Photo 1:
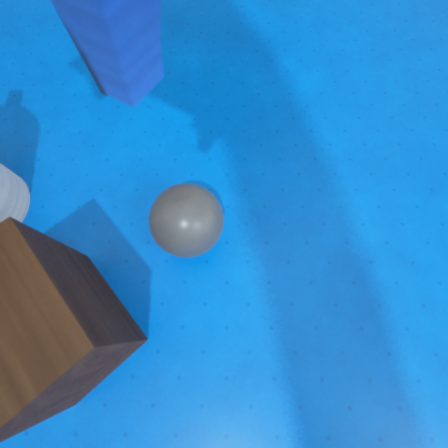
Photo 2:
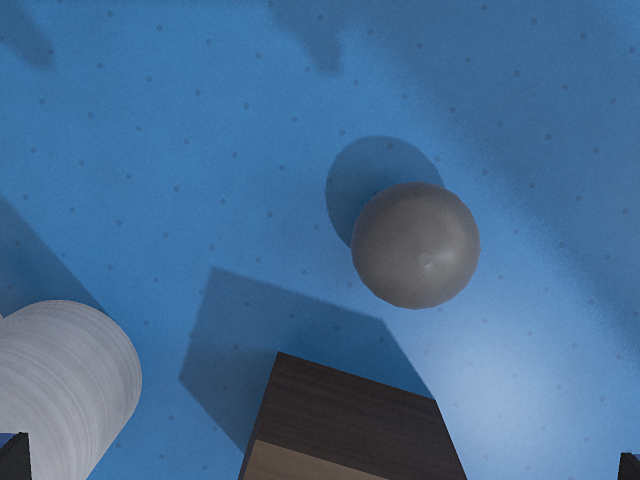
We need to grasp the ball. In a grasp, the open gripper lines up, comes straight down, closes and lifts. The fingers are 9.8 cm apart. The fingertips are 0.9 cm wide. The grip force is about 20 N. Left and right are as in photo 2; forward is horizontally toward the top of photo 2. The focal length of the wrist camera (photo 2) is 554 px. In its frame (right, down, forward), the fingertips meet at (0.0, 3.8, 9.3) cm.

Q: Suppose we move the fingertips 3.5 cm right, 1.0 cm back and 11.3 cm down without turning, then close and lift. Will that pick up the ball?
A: No.

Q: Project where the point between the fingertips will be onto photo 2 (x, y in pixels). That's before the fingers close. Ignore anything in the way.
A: (422, 313)

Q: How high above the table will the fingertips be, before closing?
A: 3.3 cm

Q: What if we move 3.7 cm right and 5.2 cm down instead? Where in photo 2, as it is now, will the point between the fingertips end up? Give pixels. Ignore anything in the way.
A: (468, 350)
